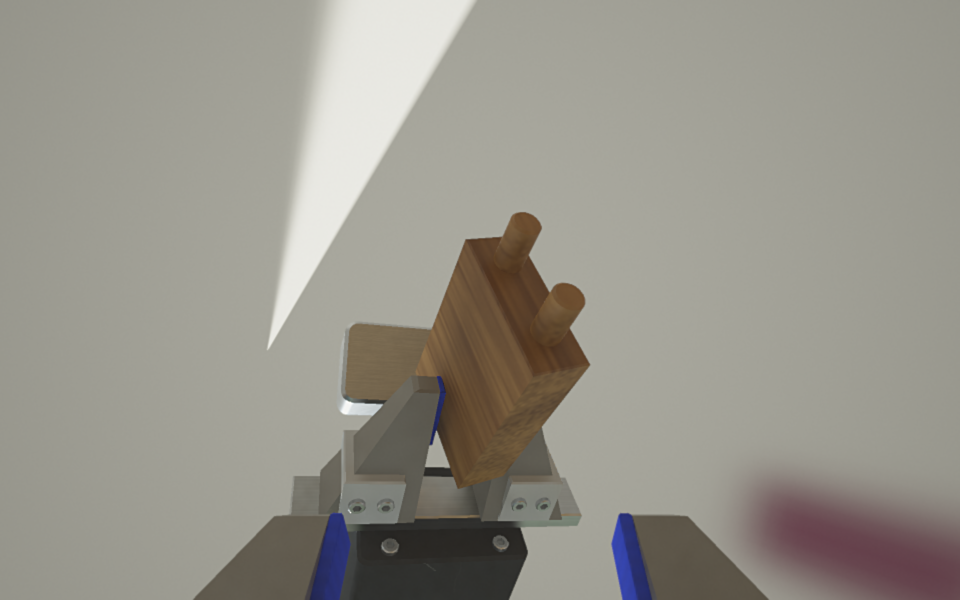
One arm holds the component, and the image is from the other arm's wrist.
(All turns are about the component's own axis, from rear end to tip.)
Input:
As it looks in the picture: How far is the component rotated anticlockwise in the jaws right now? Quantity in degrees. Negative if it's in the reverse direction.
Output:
15

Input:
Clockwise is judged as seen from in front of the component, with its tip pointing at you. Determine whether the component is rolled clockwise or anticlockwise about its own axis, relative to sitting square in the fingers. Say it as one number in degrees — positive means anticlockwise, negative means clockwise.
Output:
15
